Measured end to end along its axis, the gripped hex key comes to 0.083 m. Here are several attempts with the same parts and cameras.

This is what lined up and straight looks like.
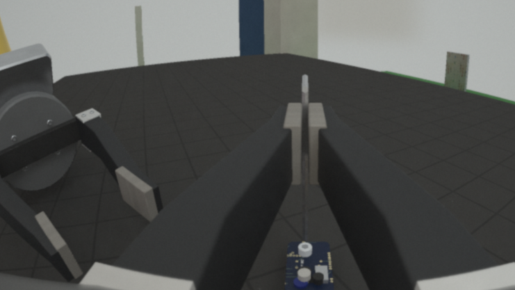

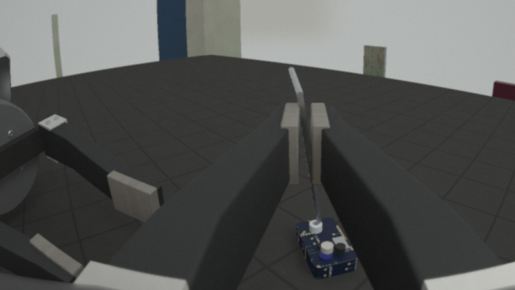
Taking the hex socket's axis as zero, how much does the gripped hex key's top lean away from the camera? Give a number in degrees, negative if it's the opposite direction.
-13
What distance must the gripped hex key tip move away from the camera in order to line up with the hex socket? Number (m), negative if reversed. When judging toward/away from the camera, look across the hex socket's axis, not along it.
-0.0009
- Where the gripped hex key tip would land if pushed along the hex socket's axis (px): (318, 222)

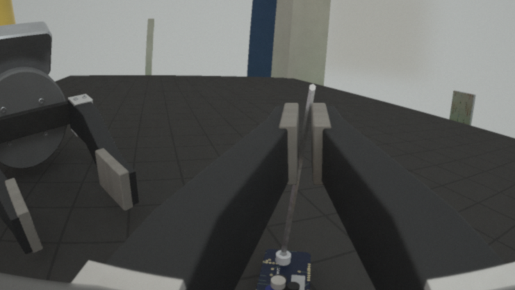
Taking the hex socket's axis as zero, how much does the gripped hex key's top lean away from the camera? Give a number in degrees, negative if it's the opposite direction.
6
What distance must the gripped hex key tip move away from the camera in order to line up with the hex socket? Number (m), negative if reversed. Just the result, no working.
-0.0013
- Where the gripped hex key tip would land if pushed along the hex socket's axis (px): (283, 252)

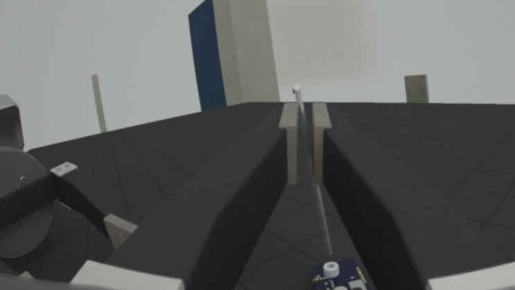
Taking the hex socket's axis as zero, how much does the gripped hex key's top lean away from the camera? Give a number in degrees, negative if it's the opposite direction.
7
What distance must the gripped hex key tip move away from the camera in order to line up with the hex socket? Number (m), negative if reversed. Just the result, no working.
-0.0014
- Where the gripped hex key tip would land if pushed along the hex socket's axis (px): (331, 264)

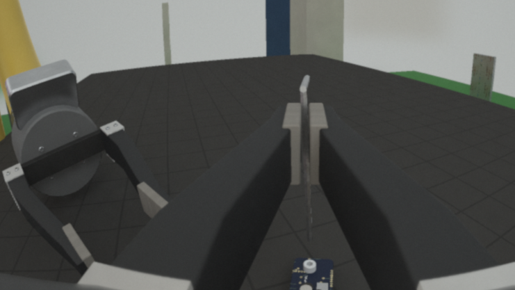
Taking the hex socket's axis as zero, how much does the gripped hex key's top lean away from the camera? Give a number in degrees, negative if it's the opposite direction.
1
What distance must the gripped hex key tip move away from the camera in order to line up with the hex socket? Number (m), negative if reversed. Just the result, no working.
0.0046
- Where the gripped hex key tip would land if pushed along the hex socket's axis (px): (309, 269)

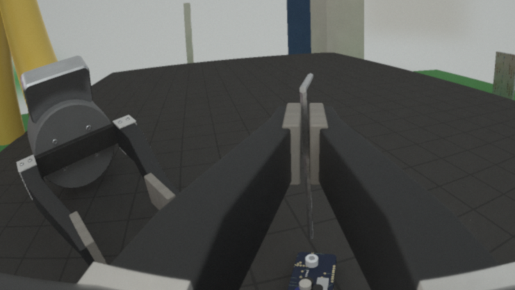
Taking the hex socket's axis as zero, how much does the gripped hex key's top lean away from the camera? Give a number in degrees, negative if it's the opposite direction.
-1
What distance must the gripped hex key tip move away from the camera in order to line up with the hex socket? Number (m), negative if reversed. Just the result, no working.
0.0021
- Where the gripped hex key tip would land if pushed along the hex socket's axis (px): (310, 260)

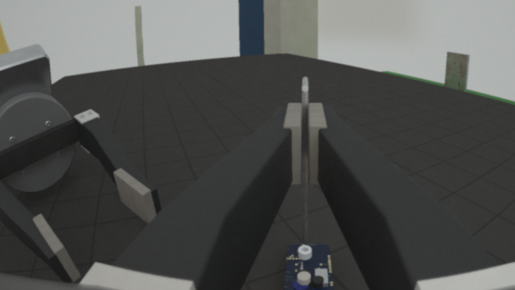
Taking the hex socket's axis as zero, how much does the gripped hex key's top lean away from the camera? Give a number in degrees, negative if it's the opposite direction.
3
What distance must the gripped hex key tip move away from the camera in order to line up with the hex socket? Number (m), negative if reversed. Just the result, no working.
0.0011
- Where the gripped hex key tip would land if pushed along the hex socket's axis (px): (304, 250)

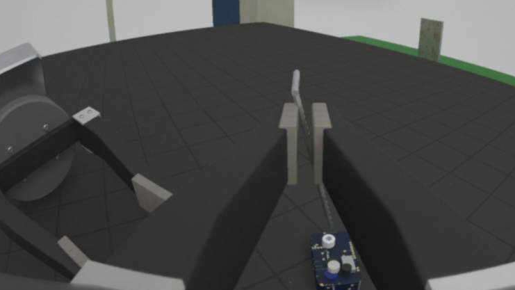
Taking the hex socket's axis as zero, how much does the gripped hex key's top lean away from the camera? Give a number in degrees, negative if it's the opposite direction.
-3
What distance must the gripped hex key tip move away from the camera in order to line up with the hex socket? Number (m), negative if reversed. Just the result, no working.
0.0013
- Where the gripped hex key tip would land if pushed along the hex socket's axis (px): (329, 239)
